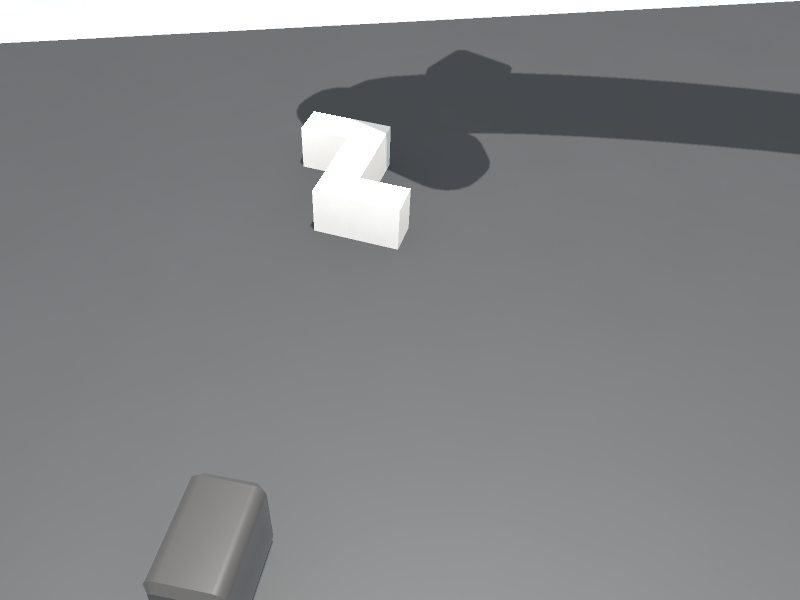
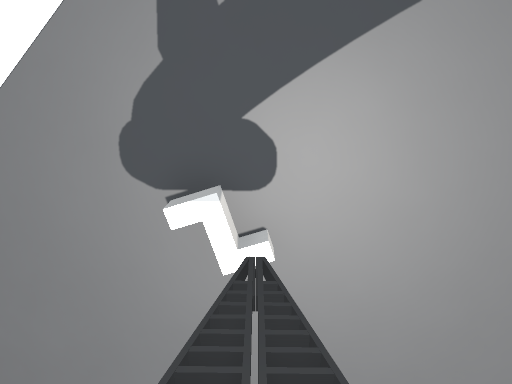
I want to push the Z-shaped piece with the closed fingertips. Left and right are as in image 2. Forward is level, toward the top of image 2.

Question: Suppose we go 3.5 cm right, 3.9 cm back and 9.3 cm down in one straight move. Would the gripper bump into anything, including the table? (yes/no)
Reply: no
